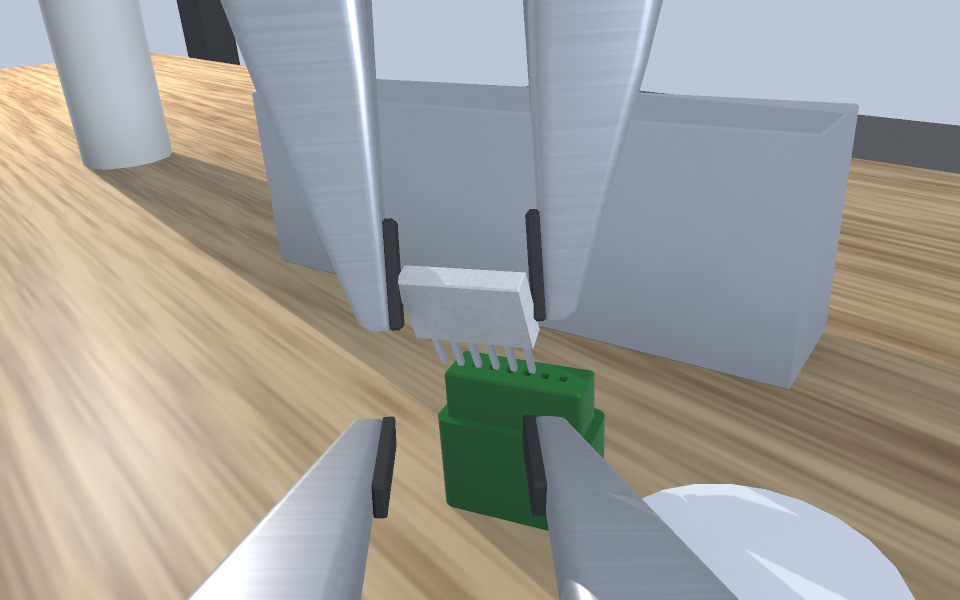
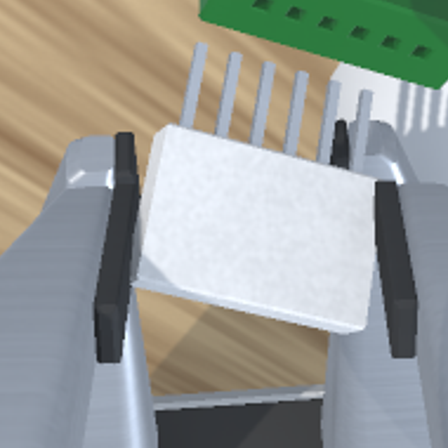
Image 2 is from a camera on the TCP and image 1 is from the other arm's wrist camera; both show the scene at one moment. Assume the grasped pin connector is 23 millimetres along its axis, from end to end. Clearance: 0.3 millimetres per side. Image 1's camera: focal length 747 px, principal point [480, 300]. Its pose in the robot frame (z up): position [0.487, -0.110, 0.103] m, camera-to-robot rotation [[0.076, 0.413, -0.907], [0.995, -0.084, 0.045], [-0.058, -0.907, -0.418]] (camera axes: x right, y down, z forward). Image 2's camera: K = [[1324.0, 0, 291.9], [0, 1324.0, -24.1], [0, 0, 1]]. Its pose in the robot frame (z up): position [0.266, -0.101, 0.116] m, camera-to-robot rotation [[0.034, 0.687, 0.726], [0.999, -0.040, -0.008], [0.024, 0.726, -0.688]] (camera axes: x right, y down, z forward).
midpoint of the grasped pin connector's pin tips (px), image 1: [487, 366]
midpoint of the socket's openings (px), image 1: [518, 371]
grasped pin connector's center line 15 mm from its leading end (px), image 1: [469, 311]
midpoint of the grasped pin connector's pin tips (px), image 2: [285, 68]
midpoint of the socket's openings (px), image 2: [344, 29]
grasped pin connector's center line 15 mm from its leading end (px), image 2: [260, 218]
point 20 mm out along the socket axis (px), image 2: [355, 201]
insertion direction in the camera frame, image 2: [-0.02, -0.73, 0.69]
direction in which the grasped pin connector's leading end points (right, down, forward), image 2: [0.15, -0.90, 0.40]
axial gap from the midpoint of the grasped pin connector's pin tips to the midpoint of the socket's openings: 2.9 mm
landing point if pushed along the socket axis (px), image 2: [285, 45]
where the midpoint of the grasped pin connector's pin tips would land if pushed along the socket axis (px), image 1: [488, 379]

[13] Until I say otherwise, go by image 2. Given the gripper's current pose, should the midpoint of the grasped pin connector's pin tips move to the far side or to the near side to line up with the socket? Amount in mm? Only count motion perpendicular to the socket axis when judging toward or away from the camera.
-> 2.0 mm to the near side

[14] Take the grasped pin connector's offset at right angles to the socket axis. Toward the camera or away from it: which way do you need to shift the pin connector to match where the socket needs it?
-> Toward

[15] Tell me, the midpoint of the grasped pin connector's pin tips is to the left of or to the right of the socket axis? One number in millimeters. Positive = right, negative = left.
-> -5.9

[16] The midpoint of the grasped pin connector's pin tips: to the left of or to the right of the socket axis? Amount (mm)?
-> 5.9 mm left

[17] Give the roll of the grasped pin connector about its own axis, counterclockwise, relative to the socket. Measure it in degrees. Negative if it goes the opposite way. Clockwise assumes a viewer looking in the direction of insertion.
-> 3

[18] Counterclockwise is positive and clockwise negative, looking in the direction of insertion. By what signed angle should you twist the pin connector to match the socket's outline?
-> -3°

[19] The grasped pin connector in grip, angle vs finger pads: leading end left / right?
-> right

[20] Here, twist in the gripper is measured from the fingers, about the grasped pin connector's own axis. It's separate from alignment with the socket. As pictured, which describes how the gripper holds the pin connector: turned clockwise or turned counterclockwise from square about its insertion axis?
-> It's held turned clockwise from square.

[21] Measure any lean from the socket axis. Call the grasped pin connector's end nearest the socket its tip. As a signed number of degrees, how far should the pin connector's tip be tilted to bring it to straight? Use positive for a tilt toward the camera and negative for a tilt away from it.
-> -19°

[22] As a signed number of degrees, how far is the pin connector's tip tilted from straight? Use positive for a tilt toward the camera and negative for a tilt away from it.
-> +19°

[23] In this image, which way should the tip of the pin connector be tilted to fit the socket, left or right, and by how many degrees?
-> Left, 11 degrees

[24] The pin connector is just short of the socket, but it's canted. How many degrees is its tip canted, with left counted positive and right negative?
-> -11°
